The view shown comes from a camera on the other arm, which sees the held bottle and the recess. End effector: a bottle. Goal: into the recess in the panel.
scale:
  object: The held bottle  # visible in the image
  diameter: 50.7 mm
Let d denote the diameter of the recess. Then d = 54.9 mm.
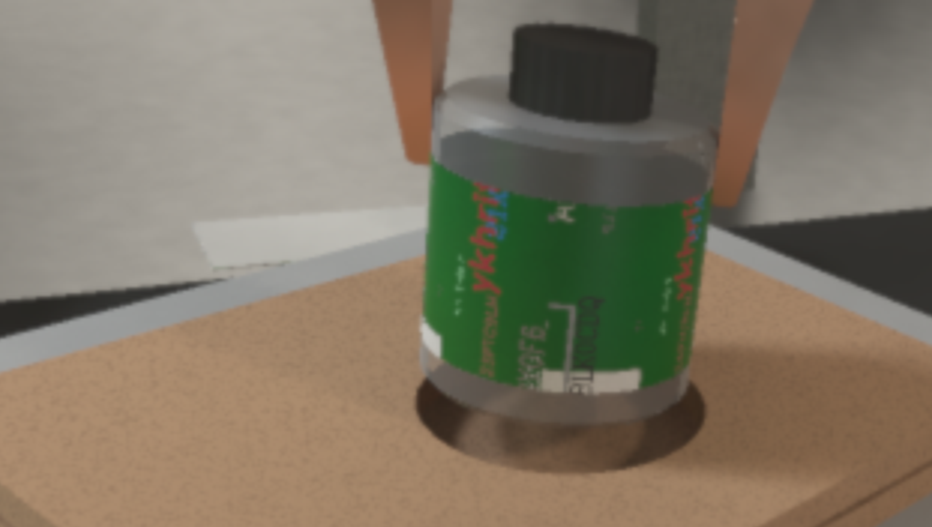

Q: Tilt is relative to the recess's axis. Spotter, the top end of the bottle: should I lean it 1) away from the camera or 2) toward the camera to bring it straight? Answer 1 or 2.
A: 2
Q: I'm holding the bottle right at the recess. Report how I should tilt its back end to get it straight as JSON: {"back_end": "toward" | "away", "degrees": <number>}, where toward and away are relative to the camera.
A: {"back_end": "toward", "degrees": 4.2}
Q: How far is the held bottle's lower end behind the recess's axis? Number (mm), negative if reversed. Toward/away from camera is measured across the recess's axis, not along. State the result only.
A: 3.4
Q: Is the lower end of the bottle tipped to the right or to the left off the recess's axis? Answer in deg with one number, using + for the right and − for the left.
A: -2.7
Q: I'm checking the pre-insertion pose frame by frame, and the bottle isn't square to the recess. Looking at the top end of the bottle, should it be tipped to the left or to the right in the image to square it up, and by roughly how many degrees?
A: To the left, about 2.7°
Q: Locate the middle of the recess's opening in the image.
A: (562, 401)
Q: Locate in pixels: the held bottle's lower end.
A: (555, 377)
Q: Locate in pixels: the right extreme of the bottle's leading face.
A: (675, 387)
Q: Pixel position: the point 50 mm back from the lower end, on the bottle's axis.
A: (578, 121)
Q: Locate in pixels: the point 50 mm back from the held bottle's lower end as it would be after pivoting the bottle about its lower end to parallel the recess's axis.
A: (565, 126)
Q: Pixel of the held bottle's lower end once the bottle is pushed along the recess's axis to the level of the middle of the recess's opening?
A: (554, 392)
